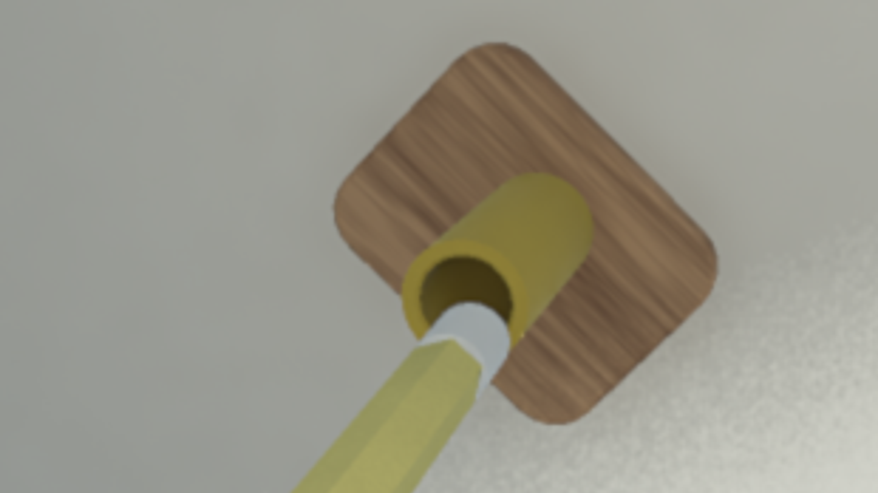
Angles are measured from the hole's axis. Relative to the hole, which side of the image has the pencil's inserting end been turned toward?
Left
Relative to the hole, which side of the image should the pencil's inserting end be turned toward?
Right
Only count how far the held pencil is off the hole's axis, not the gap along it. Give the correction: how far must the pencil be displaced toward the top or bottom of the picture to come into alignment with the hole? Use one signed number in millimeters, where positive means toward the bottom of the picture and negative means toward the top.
-2.7 mm
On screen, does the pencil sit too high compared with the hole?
No
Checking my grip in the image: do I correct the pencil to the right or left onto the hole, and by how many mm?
Left, 2.4 mm
